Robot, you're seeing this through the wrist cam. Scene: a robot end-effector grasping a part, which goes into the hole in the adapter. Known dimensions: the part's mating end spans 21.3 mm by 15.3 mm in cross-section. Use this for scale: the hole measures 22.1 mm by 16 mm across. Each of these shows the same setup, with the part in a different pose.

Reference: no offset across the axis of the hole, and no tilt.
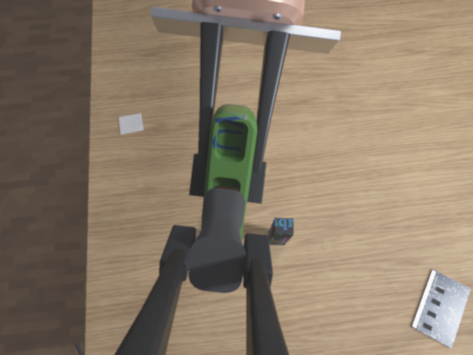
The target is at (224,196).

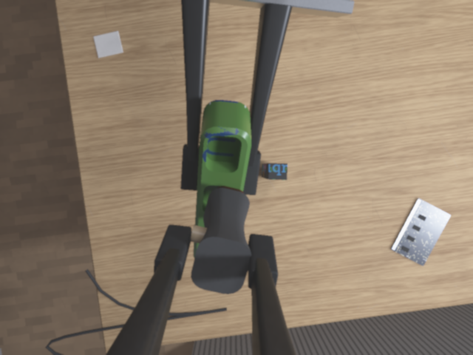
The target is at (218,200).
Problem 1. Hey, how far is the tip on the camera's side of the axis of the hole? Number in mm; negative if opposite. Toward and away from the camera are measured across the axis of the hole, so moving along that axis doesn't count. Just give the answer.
1.3
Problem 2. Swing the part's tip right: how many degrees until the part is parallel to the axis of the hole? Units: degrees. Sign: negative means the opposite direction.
-2
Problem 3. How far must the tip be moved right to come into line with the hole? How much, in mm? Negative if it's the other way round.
-4.8
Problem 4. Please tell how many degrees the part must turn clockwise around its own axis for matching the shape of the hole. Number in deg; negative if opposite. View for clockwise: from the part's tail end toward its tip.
-7
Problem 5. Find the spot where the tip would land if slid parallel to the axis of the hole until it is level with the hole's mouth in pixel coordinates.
(227,199)
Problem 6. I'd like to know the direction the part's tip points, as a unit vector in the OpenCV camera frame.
[0.02, -0.37, 0.93]
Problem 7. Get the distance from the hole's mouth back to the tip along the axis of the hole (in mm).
4.0 mm

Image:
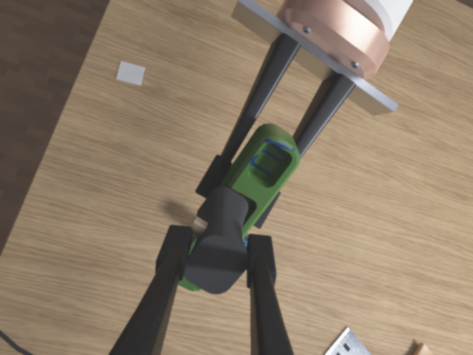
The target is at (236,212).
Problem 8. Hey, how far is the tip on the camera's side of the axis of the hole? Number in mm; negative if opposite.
4.5
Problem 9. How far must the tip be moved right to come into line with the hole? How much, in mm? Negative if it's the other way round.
7.2
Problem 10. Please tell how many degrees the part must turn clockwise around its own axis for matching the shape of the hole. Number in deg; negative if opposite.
-3
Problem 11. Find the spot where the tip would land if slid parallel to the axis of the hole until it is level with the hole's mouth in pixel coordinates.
(223,203)
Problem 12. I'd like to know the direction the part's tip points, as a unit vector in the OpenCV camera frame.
[0.02, -0.37, 0.93]
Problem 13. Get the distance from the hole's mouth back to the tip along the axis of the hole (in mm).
0.5 mm

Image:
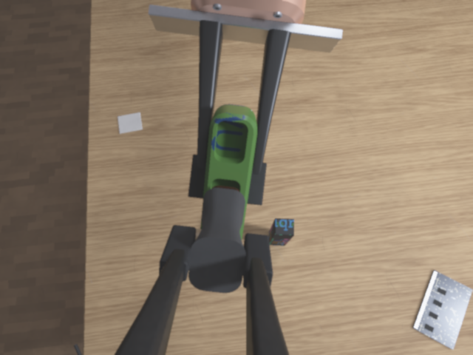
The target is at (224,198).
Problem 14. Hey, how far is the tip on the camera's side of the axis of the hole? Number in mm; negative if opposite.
-0.3
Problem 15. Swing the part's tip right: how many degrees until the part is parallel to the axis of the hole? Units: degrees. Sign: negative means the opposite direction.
0
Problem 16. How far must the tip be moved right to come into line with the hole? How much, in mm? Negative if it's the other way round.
-0.1
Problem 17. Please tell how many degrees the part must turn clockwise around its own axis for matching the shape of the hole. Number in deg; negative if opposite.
0
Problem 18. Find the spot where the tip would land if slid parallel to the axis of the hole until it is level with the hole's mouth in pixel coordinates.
(224,198)
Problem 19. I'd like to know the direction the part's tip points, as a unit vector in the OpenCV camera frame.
[0.02, -0.37, 0.93]
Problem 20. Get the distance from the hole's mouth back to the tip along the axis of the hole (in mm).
6.6 mm

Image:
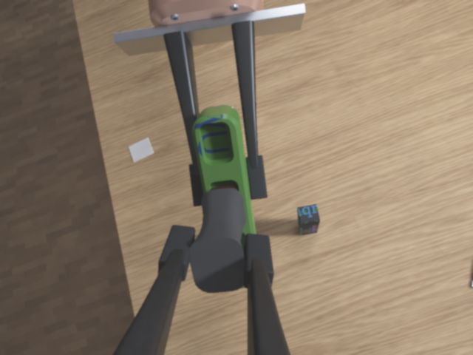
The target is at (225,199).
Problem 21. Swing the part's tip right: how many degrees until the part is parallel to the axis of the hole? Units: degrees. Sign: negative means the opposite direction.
0
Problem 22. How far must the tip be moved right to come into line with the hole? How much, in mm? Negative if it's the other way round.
0.2
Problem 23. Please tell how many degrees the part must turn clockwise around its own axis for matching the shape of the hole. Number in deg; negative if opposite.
0
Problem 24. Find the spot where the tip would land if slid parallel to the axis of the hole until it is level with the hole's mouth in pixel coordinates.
(225,199)
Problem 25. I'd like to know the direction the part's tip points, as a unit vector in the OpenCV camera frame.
[0.02, -0.37, 0.93]
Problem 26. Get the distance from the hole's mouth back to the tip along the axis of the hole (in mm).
5.9 mm

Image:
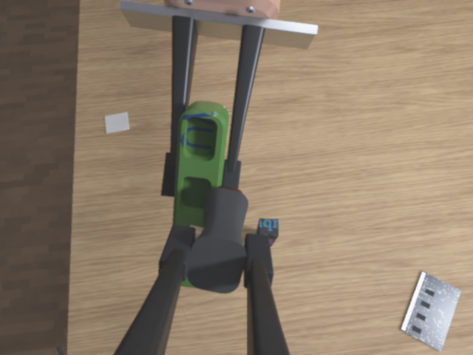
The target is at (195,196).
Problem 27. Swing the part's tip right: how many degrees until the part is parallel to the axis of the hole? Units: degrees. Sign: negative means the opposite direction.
-2
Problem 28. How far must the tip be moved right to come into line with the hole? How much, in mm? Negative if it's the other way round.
-16.9
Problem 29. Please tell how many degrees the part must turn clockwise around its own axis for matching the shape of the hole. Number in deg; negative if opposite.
-5
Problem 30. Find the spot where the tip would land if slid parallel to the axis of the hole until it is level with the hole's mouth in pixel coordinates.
(226,202)
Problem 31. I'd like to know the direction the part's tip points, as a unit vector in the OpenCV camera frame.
[0.05, -0.36, 0.93]
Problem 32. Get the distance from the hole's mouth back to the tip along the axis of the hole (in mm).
3.0 mm
